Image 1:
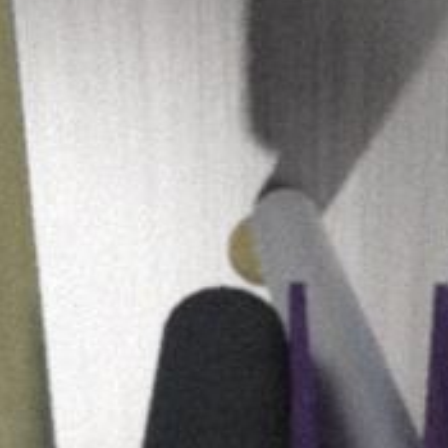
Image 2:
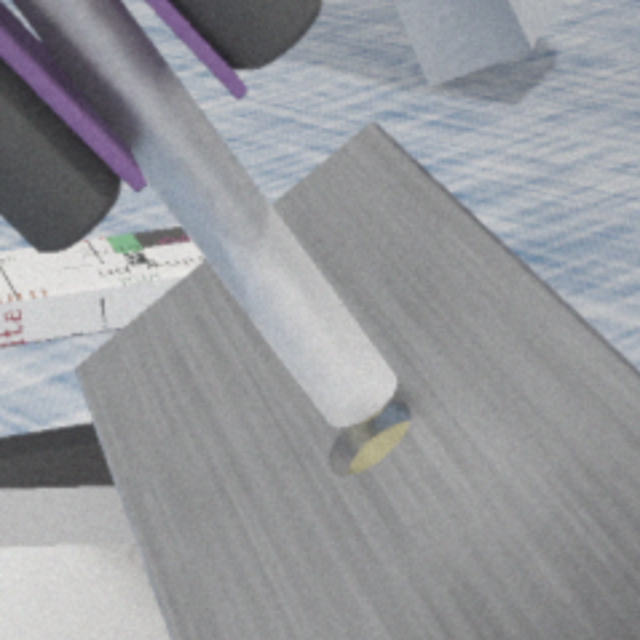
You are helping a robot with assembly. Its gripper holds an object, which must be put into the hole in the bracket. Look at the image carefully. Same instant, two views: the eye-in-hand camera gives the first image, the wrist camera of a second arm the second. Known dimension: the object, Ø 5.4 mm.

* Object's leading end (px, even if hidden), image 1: (283, 220)
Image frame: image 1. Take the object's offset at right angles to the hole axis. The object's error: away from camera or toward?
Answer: Toward the camera.
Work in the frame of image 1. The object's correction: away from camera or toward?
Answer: Away from the camera.
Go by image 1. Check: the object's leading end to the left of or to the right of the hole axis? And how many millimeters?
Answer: 1 mm right
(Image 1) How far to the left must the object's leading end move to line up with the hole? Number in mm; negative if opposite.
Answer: 1
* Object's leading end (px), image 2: (366, 405)
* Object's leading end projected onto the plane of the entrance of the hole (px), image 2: (371, 411)
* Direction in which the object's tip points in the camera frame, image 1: [-0.12, -0.41, 0.91]
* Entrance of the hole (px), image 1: (268, 249)
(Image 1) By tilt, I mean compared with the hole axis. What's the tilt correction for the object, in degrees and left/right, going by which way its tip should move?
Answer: 4° right
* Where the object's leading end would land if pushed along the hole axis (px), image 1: (283, 217)
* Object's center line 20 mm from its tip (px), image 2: (196, 175)
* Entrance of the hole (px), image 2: (368, 437)
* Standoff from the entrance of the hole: 1 mm
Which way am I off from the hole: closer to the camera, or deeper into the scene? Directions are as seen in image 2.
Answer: Deeper into the scene.
